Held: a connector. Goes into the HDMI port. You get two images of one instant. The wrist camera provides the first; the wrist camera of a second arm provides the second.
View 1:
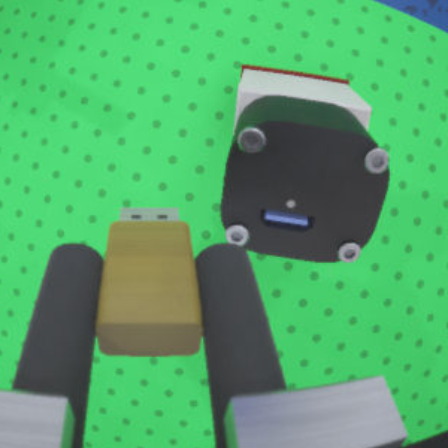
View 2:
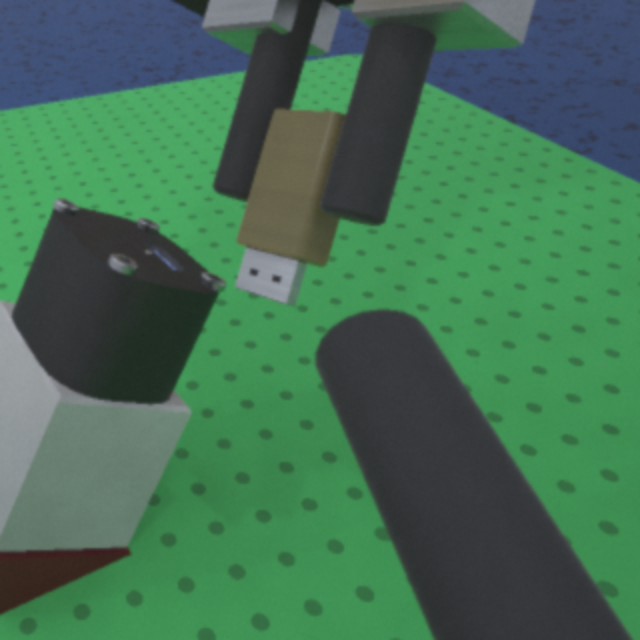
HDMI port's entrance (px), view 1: [286, 221]
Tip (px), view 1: [149, 214]
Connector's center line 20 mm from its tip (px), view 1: [149, 269]
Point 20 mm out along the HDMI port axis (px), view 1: [288, 268]
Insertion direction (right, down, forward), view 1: [0.28, -0.40, 0.87]
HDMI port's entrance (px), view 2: [165, 257]
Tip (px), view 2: [266, 298]
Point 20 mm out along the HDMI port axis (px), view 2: [198, 182]
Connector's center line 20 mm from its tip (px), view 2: [294, 203]
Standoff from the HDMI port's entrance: 8 mm
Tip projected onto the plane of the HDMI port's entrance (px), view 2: [249, 333]
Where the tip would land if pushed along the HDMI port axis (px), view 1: [158, 199]

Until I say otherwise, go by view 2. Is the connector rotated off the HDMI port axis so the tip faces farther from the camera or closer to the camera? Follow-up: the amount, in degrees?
14.6° closer

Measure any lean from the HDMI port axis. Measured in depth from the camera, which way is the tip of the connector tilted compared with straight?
Toward the camera

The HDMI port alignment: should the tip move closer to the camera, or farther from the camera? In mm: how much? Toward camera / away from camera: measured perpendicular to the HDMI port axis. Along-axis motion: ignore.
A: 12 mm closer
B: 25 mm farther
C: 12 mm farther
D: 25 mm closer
B

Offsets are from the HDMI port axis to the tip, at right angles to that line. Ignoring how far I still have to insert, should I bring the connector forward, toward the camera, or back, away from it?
I should bring it back.

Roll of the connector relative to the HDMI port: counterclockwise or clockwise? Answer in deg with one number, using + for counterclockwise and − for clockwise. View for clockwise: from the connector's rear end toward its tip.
+1.4

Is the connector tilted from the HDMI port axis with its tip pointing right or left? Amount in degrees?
8.5° right

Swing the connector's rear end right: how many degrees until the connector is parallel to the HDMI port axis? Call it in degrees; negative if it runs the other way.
+8.5

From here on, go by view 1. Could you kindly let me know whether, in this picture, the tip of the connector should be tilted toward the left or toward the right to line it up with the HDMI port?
The tip should be tilted toward the right.
